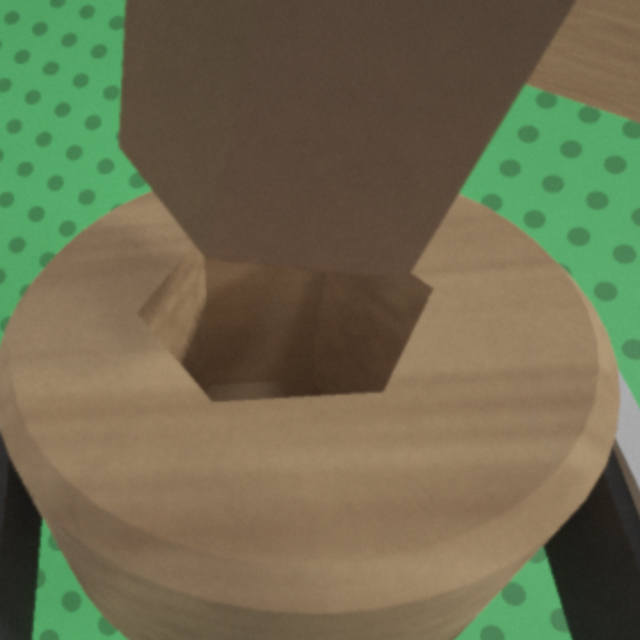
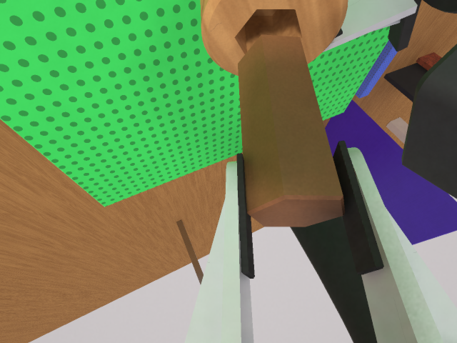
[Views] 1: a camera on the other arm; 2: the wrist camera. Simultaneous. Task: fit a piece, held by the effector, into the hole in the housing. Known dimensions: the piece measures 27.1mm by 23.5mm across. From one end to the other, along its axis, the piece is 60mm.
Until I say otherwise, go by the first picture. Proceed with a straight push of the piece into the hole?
Not yet. Tilt the piece's back end 12° to the left, pivoting on its tip. Then push it straight in.
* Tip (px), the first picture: [289, 172]
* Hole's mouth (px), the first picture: [279, 301]
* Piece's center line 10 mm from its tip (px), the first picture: [335, 30]
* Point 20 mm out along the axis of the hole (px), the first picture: [297, 78]
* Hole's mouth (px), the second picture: [268, 37]
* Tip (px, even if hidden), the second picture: [272, 64]
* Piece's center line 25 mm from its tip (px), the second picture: [280, 113]
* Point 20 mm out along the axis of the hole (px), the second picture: [274, 79]
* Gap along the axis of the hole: 13.1 mm
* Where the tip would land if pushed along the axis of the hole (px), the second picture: [268, 37]
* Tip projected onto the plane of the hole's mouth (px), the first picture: [279, 301]
